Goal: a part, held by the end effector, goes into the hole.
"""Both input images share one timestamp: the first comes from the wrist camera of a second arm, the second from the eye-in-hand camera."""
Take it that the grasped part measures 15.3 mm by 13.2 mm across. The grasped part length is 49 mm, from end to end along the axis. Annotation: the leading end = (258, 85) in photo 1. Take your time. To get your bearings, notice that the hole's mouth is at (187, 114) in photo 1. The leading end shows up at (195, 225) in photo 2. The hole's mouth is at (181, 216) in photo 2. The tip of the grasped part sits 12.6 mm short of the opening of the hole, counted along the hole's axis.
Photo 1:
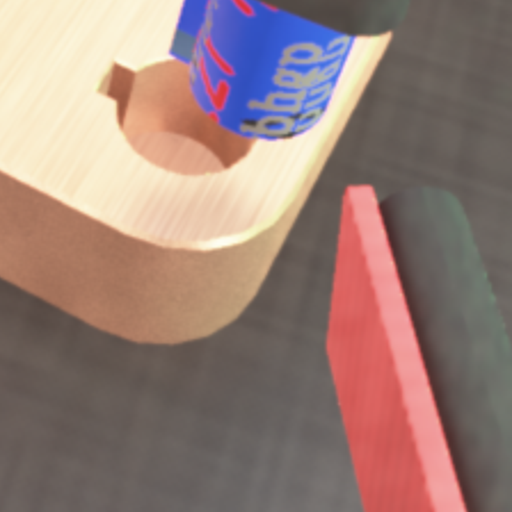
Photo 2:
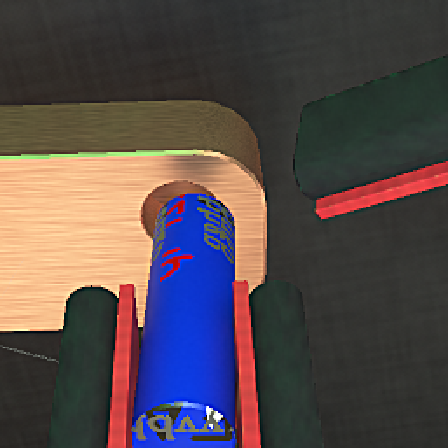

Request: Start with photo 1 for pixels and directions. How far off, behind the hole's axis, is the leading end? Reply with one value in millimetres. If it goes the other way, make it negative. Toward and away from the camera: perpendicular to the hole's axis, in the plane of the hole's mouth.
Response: -3.7
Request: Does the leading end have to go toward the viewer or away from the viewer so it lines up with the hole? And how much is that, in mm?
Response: Away, 3.7 mm
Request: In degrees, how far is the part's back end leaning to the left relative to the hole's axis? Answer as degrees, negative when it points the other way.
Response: -1
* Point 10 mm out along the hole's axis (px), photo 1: (204, 54)
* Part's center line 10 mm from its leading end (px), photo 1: (283, 17)
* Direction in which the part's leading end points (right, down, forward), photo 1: [-0.10, 0.64, 0.76]
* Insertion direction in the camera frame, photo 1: [-0.08, 0.62, 0.78]
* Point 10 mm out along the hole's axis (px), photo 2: (180, 248)
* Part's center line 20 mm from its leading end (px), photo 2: (190, 300)
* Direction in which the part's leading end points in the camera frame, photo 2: [0.03, -0.51, 0.86]
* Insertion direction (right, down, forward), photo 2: [-0.01, -0.51, 0.86]
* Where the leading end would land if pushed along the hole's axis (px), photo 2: (194, 186)
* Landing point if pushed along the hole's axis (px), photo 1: (232, 160)
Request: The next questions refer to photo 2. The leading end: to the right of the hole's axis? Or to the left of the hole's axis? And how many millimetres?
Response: Right, 2.4 mm
